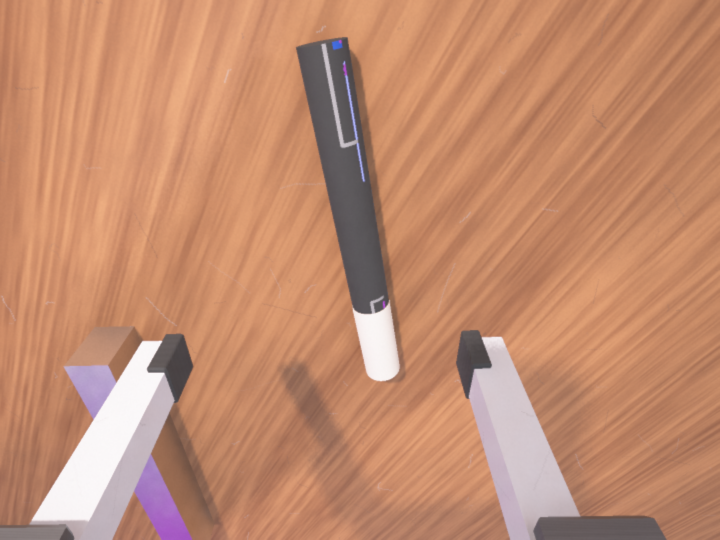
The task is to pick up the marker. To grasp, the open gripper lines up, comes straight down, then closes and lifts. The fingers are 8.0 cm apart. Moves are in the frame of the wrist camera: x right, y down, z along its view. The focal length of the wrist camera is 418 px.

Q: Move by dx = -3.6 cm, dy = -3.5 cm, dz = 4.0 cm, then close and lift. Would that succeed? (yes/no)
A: no

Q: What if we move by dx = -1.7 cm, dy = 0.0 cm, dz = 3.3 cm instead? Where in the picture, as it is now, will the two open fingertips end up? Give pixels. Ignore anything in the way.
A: (181, 333) and (393, 330)

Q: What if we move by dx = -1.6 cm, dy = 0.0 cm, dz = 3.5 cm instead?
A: (186, 331) and (395, 329)
